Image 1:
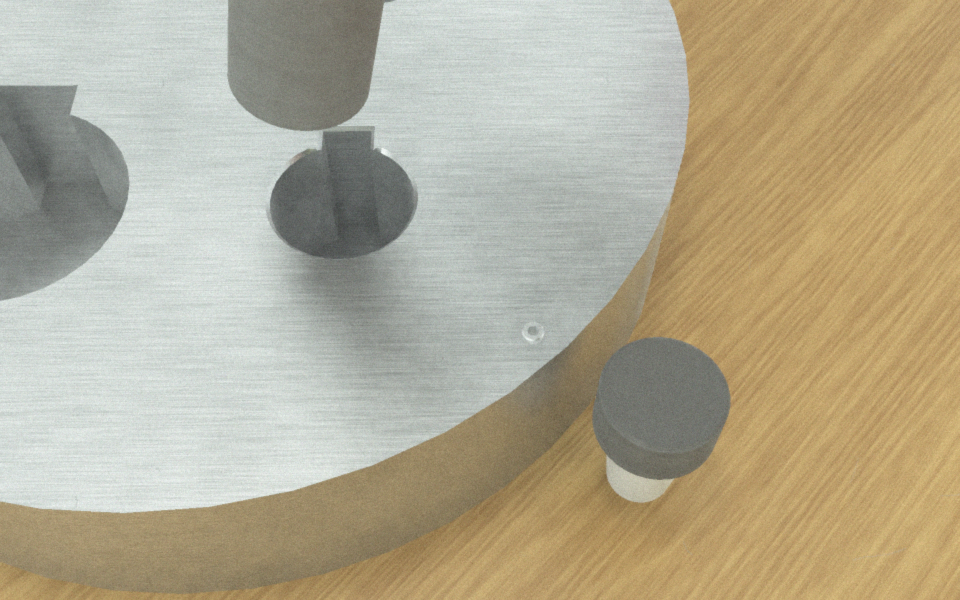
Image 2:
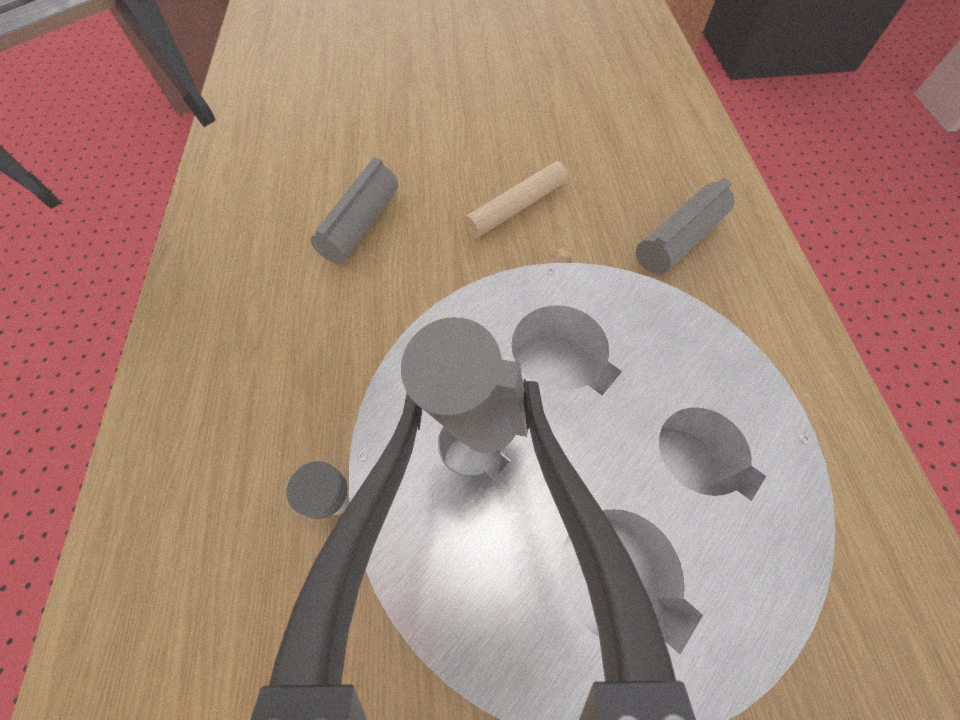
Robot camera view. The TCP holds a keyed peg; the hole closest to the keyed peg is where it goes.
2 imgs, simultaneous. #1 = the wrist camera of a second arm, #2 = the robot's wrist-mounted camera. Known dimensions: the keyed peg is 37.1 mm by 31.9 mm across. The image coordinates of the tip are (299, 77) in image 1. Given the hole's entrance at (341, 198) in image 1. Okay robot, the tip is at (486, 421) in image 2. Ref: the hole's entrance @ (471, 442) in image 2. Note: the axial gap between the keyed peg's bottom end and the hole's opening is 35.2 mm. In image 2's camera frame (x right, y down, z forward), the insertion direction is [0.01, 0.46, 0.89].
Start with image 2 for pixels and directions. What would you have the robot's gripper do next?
Swing the keyed peg's upper end 8 degrees right and 8 degrees farther from the camera, pivoting on its tip. Turn it 29 degrees clockwise, as seen from its upper end. Shift the keyed peg 9.0 mm left. Then slide it straight in.
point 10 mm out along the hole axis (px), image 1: (337, 172)
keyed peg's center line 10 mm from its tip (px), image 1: (302, 45)
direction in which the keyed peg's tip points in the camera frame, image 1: [-0.20, 0.54, 0.81]
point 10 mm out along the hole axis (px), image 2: (470, 437)
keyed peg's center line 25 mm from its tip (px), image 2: (480, 410)
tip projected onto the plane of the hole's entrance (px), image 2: (486, 441)
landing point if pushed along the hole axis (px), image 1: (318, 178)
